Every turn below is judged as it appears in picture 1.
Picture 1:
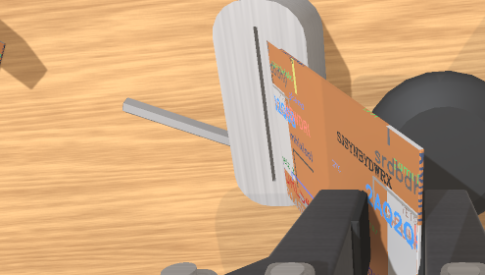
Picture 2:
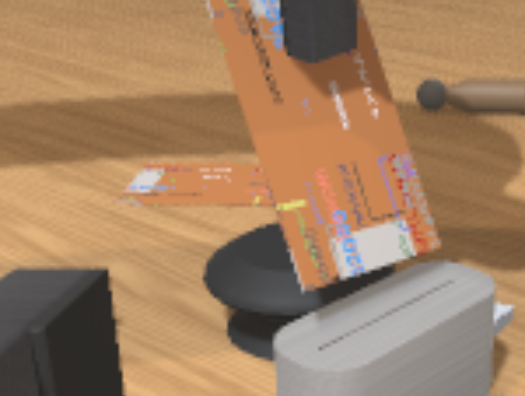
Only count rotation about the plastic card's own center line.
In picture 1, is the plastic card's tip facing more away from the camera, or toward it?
Away
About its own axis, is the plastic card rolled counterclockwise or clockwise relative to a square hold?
Clockwise
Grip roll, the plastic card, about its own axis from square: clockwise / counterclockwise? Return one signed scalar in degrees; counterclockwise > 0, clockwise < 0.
-2
